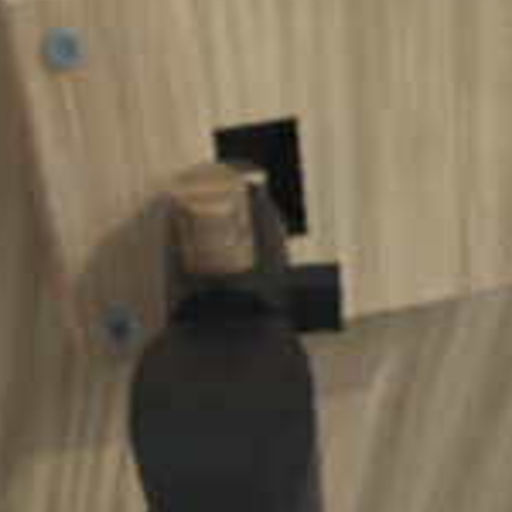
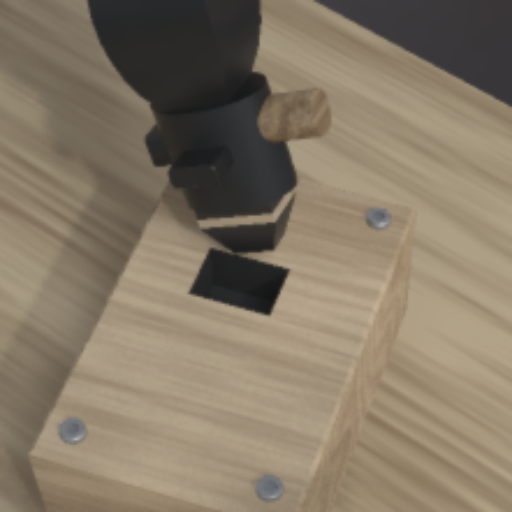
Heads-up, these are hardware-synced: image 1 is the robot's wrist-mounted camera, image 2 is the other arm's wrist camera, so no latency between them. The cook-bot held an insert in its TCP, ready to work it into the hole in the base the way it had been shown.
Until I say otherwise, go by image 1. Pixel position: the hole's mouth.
(262, 184)

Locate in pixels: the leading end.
(225, 186)

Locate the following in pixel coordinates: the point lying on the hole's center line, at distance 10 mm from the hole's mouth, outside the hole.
(283, 208)

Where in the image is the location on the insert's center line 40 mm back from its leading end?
(232, 449)

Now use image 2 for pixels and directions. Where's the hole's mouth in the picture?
(239, 281)

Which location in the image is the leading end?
(259, 244)

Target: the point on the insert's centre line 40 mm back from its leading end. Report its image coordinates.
(179, 9)

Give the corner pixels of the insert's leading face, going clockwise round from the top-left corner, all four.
(246, 237), (284, 234), (273, 251), (234, 254)

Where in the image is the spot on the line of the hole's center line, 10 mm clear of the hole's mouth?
(237, 241)

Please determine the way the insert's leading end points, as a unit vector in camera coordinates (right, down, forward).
[0.25, 0.73, 0.63]

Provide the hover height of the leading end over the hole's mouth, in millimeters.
4.2 mm

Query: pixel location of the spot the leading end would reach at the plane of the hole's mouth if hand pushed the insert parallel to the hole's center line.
(260, 260)

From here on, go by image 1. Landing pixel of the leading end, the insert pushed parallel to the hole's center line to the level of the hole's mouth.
(217, 176)

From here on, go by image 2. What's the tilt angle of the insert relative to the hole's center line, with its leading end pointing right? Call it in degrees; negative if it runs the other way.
15

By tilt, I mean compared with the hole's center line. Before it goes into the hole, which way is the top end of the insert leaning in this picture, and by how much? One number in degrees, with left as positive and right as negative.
15°

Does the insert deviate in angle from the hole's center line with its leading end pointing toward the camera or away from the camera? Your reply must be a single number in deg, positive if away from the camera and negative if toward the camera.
-22

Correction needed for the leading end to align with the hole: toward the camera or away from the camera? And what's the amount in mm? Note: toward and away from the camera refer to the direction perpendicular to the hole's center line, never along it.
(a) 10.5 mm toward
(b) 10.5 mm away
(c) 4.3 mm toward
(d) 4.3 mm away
c

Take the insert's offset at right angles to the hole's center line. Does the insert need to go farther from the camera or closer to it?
Closer to the camera, by 4.3 mm.

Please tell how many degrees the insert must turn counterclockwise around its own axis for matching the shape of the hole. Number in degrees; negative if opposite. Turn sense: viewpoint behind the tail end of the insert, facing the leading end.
-2

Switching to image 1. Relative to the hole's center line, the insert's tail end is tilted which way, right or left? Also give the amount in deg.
Left, 12 degrees

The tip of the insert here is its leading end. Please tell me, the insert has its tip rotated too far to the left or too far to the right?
Too far to the right.
